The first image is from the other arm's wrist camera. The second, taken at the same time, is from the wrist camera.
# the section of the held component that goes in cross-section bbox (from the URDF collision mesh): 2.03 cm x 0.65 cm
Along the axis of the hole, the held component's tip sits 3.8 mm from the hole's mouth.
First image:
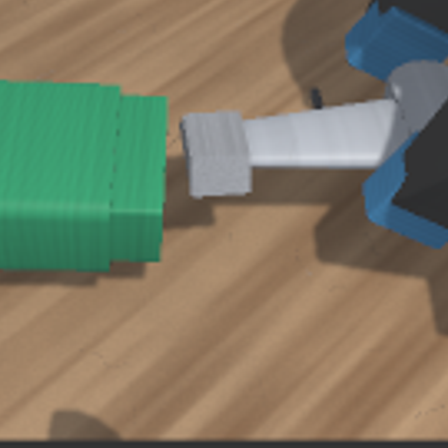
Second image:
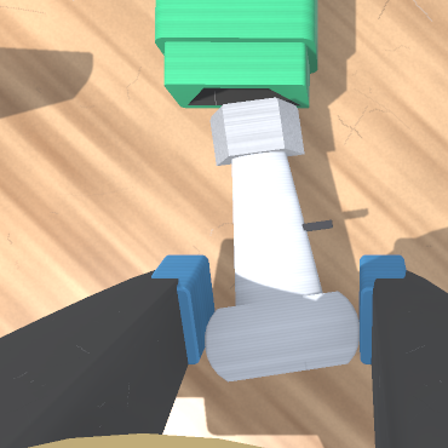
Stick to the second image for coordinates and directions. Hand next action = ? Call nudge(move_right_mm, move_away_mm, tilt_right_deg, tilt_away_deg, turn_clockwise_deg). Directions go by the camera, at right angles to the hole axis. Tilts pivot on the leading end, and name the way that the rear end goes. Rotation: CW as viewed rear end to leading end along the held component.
nudge(-2.5, 5.1, -8, 1, -1)
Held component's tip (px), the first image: [185, 147]
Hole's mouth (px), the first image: [164, 176]
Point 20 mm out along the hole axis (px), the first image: [267, 179]
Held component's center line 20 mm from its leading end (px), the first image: [286, 140]
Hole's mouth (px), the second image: [240, 97]
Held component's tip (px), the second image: [251, 106]
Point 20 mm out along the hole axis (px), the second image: [239, 182]
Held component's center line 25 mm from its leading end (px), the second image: [267, 216]
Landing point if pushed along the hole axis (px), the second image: [251, 89]
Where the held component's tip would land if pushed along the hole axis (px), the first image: [166, 147]
